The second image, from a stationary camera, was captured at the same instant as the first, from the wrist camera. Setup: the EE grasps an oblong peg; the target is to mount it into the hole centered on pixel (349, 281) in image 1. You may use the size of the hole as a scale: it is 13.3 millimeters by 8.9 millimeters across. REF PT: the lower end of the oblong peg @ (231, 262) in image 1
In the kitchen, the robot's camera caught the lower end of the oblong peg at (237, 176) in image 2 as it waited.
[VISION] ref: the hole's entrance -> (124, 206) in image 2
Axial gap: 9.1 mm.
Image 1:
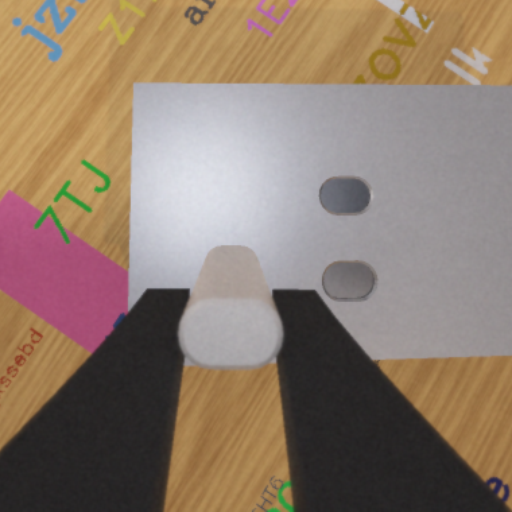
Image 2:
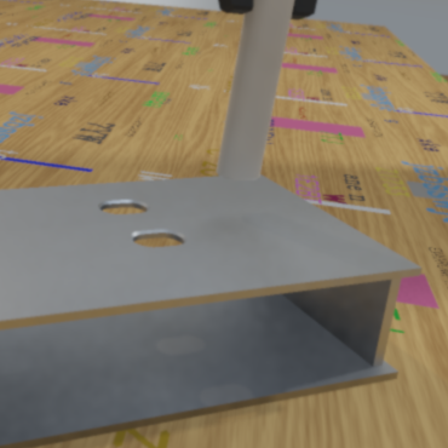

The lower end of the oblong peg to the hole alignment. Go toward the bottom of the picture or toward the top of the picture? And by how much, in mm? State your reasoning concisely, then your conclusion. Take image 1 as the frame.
Leading end at (231, 262), hole at (349, 281)
Gap along the axis ≈ 9.1 mm
Pushed straight in, it lands at (229, 258)
Its miss has a component of 24.1 px toward the top of the picture
Scale that way ≈ 4.08 px/mm
Offset = 24.1 / 4.08 = 5.9 mm
So: down, 5.9 mm
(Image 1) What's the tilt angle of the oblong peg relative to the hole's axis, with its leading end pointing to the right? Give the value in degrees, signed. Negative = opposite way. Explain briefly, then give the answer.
Leading end at (231, 262)
50 mm back along its center line: (231, 311)
If it were straight, that would be at (252, 308)
The difference has a component of 21.4 px to the left
At about 7.03 px/mm, that's 21.4 / 7.03 = 3.0 mm
Its tail end leans asin(3.0 / 50) = 3° that way, so its leading end points to the right
So: +3
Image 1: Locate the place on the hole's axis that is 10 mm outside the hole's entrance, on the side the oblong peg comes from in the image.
(361, 287)
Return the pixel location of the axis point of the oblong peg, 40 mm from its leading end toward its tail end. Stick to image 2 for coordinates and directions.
(264, 31)
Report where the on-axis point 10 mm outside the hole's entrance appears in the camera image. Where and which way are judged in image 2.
(127, 172)
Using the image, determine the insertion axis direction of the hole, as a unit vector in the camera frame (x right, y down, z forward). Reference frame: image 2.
[-0.07, 0.95, 0.31]
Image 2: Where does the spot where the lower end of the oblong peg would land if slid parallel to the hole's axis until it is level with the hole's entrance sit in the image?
(233, 207)
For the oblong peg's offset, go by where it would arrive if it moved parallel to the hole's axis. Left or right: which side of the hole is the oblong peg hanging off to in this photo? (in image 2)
right
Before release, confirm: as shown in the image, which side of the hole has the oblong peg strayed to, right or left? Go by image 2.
Right
